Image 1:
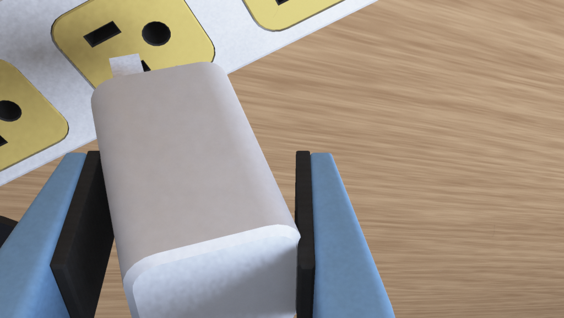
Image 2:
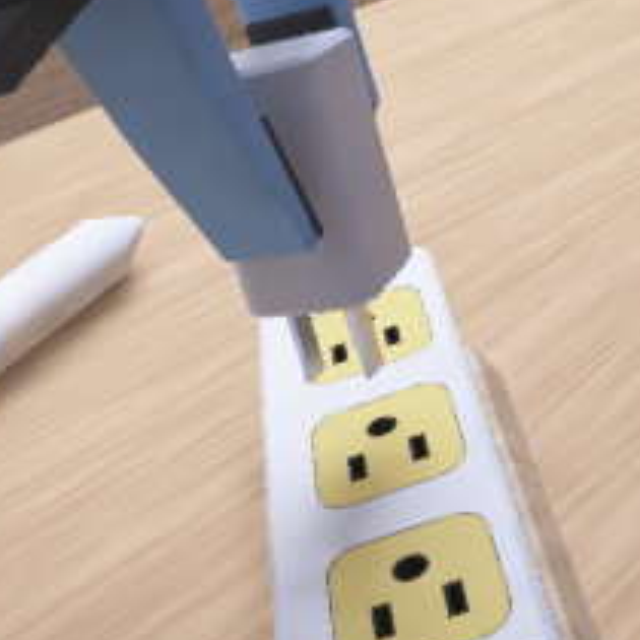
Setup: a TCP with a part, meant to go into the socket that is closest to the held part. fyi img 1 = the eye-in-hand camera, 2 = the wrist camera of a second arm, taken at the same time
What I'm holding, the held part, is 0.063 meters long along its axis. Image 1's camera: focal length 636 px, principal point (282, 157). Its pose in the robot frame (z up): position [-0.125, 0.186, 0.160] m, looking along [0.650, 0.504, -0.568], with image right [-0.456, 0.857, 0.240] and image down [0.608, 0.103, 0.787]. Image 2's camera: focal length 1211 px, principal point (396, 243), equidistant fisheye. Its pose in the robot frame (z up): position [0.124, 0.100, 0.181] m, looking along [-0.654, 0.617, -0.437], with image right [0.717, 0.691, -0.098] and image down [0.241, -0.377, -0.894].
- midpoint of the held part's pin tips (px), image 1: (151, 77)
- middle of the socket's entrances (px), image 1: (135, 44)
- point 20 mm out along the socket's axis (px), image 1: (134, 93)
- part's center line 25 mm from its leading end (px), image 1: (173, 148)
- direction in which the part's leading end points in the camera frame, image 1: [-0.31, -0.64, 0.70]
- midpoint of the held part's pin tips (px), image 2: (355, 362)
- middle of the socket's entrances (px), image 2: (385, 442)
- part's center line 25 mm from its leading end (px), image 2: (320, 245)
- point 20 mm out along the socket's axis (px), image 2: (352, 362)
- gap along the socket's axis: 1.71 cm
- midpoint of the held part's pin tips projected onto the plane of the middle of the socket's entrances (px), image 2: (383, 429)
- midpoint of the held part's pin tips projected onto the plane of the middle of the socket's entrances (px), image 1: (151, 37)
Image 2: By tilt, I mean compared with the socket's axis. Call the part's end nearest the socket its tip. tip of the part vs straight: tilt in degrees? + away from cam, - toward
-8.1°
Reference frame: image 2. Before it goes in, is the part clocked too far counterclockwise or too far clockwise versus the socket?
clockwise
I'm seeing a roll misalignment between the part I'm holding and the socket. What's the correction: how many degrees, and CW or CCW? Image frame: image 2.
25.2° CCW
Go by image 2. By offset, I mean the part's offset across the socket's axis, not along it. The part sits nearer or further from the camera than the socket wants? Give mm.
Further, 4.4 mm.
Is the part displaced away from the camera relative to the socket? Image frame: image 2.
Yes
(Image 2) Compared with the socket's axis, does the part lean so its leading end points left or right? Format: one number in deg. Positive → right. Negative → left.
-5.0
